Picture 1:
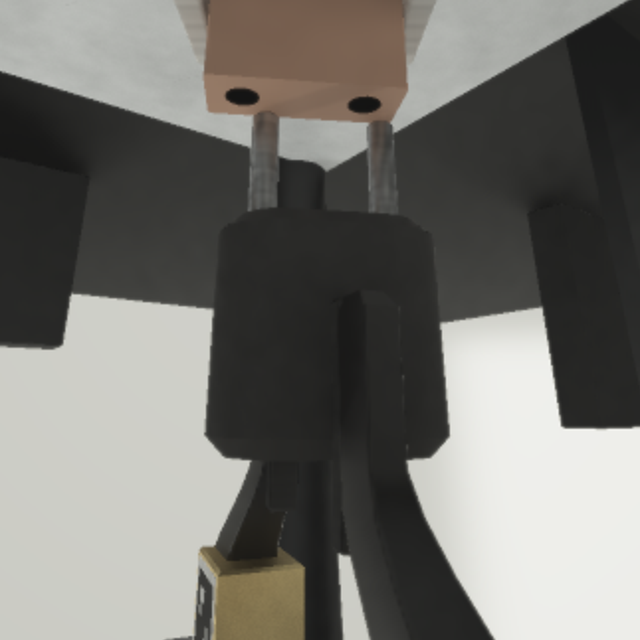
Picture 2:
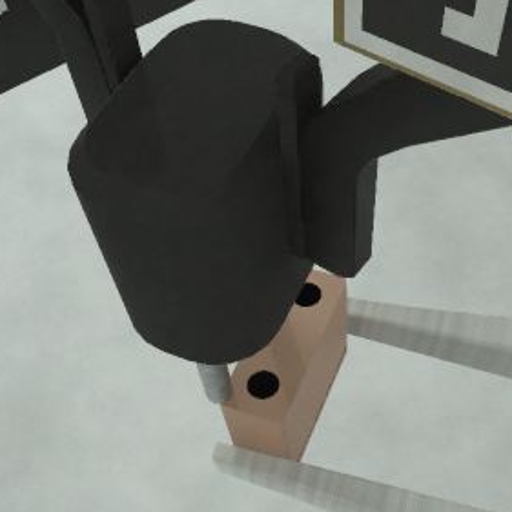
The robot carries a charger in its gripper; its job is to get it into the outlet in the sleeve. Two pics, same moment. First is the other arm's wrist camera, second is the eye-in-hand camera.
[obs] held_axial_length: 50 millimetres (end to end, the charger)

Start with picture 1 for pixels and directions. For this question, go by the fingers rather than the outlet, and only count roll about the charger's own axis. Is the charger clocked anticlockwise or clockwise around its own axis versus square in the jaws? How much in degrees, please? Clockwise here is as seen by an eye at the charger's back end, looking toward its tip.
12.4 degrees anticlockwise
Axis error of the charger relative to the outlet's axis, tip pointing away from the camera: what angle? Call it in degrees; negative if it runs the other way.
+1.5
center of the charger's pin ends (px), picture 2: (246, 346)
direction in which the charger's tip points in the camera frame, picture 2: [0.00, 0.52, 0.85]
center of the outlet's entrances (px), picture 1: (304, 101)
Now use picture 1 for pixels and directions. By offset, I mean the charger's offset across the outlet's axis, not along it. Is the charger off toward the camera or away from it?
away
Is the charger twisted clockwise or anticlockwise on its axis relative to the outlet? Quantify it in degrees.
1.7 degrees clockwise
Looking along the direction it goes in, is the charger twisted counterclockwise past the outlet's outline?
No.
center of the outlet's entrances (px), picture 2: (285, 337)
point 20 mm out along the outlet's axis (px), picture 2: (274, 261)
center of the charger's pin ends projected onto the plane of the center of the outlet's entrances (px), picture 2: (246, 347)
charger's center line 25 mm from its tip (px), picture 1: (324, 268)
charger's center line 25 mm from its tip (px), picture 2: (227, 249)
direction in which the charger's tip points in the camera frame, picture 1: [0.01, -0.94, 0.35]
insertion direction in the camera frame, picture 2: [0.02, 0.53, 0.85]
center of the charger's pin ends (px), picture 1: (323, 120)
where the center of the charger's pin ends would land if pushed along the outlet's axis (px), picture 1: (323, 119)
